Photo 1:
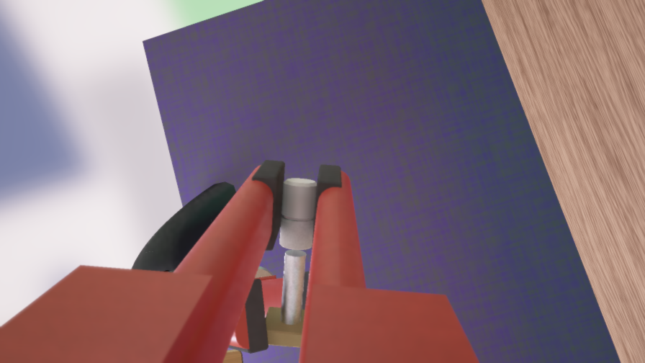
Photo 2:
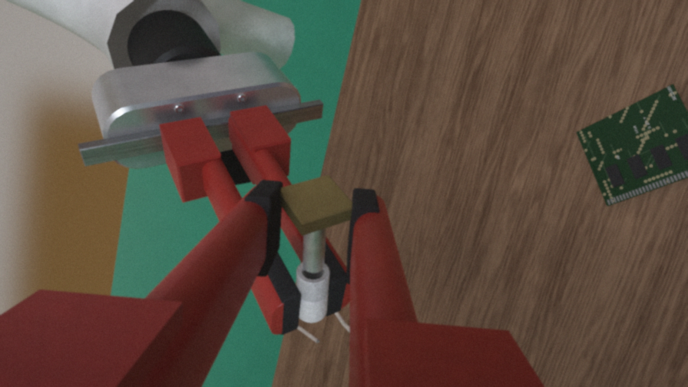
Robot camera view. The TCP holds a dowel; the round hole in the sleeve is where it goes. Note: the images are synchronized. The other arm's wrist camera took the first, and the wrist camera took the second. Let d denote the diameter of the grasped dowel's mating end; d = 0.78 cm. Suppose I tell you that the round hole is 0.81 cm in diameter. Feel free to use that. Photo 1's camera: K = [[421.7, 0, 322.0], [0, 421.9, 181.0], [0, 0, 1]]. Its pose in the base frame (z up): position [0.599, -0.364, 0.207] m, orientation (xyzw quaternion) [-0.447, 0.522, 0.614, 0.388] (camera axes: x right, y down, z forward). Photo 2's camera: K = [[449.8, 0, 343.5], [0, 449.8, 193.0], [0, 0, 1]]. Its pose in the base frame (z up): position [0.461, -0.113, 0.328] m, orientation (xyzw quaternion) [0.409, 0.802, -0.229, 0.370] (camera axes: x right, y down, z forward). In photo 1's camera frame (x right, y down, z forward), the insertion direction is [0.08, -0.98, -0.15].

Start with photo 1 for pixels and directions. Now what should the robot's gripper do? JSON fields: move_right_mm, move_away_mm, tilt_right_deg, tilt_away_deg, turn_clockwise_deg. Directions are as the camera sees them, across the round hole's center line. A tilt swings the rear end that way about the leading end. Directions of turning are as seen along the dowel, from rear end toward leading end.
{"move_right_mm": 0.0, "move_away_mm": -0.1, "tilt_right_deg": 0, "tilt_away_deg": 0, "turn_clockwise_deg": 0}
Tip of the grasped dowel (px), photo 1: [295, 253]
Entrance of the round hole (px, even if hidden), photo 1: [296, 244]
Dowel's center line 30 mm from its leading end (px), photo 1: [289, 328]
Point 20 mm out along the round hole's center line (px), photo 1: [292, 296]
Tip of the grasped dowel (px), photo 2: [313, 265]
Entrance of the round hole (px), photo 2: [313, 270]
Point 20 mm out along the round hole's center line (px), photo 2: [314, 231]
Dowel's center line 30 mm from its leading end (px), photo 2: [316, 201]
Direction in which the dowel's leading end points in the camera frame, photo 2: [-0.07, 0.79, 0.61]
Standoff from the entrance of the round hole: 3.2 mm
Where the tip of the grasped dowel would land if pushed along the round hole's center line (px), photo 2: [313, 270]
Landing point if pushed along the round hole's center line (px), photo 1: [296, 244]
